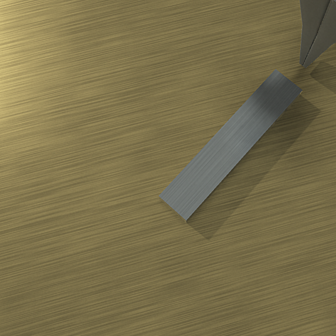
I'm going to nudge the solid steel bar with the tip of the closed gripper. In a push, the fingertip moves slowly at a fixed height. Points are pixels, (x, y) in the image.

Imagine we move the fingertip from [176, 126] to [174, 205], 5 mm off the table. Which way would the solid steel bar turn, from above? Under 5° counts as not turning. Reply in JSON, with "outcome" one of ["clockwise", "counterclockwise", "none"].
{"outcome": "counterclockwise"}
